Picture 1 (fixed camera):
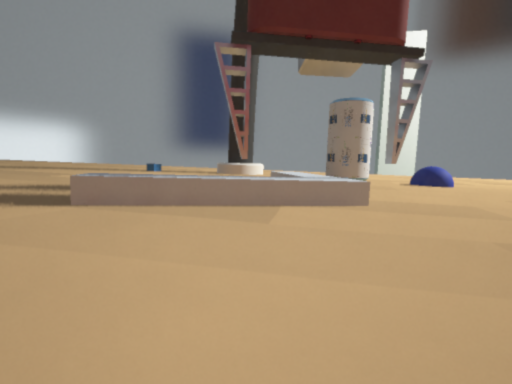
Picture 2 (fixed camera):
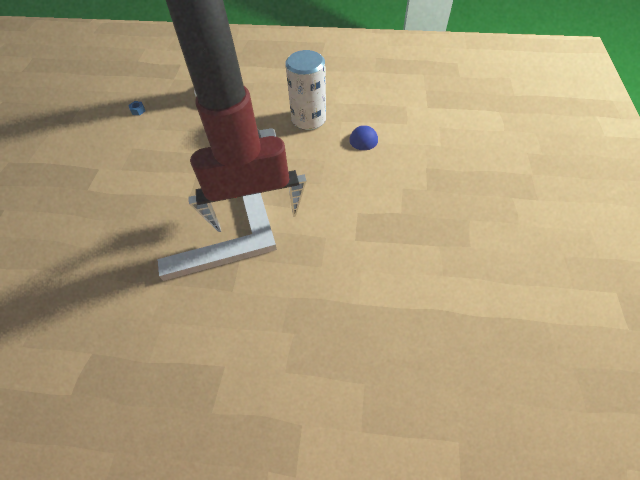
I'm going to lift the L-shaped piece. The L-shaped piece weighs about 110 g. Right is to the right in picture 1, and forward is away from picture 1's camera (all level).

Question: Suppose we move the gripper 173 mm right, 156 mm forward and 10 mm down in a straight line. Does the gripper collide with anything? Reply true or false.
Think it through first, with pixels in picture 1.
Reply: Path of the gripper's tip: [319, 161] to [428, 173]
Height above the table: 27 mm to 17 mm
Nothing is in the way.
Answer: false
